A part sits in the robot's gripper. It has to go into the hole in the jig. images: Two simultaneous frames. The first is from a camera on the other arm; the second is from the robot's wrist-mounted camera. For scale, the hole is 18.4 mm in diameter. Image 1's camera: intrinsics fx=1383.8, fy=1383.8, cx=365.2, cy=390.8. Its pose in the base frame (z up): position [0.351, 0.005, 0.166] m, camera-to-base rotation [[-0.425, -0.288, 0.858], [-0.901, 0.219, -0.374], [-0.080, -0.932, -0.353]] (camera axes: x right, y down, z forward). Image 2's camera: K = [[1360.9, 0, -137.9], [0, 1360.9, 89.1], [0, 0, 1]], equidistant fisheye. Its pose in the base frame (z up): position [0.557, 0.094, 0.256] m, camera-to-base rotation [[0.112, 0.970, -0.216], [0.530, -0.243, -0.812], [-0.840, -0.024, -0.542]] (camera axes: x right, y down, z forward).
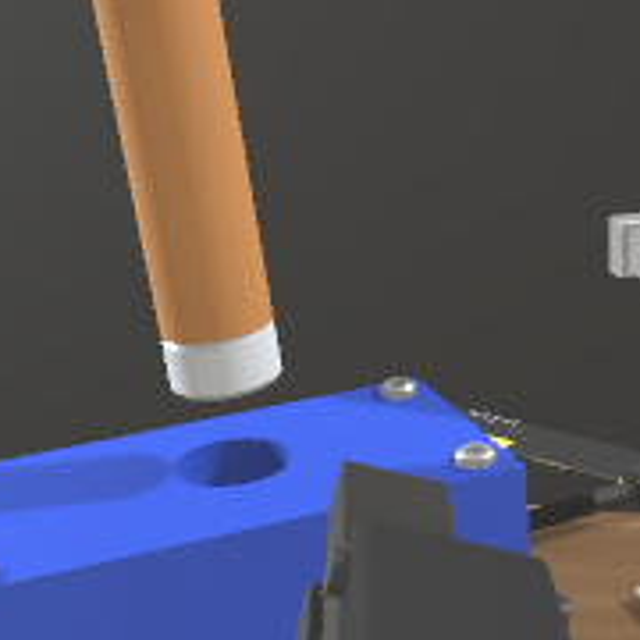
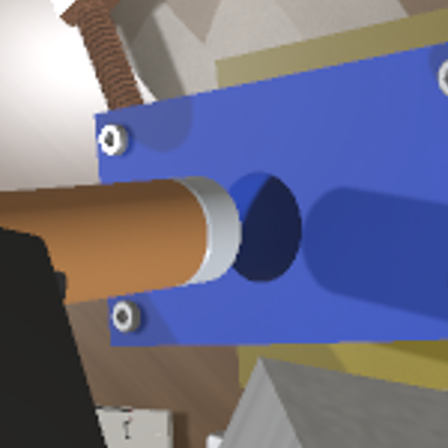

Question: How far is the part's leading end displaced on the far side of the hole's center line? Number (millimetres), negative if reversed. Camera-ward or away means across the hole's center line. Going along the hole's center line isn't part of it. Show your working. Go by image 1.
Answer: Image 1: leading end at (227, 382), hole at (232, 461)
Image 2: leading end at (203, 228), hole at (259, 227)
Let g be the gap along the axis, d the offset away from image 1's camera, and s the offset to the right in image 1
s ≈ 0.7 mm
In image 1 it looks 11.8 mm out along the axis: 0.92 g + 0.39 d = 11.8
In image 2 it looks -0.4 mm across the axis (down is positive): 0.98 d - 0.18 s = -0.4
Solving: g = 12.9 mm, d = -0.3 mm
Answer: -0.3
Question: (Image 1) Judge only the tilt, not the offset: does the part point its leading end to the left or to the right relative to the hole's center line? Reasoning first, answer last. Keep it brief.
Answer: Leading end at (227, 382)
50 mm back along its center line: (164, 45)
If it were straight, that would be at (186, 44)
The difference has a component of 21.5 px to the left
At about 7.27 px/mm, that's 21.5 / 7.27 = 3.0 mm
Its rear end leans asin(3.0 / 50) = 3° that way, so its leading end points to the right
Answer: right
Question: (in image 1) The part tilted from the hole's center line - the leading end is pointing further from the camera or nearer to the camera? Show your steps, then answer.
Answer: If it were straight, the part would be seen about 70° from end-on
It's seen about 72° from end-on
Its rear end leans 72 - 70 = 2° further from the camera, so its leading end points nearer to the camera
Answer: nearer
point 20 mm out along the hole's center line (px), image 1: (217, 338)
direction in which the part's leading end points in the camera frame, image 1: [0.14, 0.93, 0.33]
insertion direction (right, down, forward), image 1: [0.08, 0.93, 0.35]
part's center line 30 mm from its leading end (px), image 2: (70, 244)
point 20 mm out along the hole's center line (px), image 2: (176, 233)
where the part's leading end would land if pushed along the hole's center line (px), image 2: (255, 224)
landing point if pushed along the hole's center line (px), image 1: (237, 461)
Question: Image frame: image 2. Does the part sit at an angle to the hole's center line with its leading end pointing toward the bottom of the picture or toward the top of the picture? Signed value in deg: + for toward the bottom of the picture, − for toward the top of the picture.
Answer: -2
